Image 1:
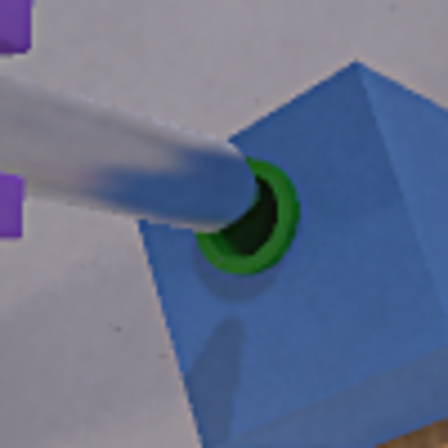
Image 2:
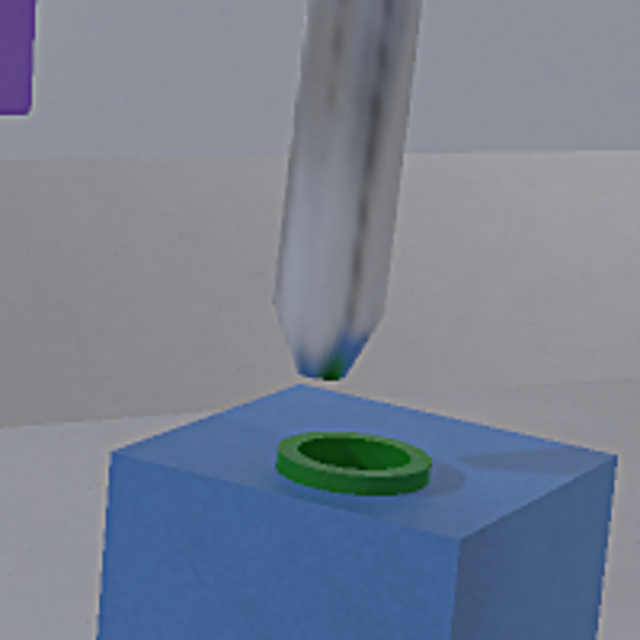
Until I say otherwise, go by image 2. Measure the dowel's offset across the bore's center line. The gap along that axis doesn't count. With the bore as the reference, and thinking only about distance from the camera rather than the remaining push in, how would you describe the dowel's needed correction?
Closer to the camera

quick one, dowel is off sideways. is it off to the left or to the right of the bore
to the left

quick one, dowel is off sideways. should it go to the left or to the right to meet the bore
to the right
